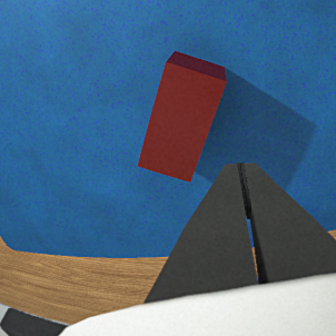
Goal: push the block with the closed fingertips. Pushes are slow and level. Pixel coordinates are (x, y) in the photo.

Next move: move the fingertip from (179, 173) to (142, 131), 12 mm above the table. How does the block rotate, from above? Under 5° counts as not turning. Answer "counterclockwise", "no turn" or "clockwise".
clockwise
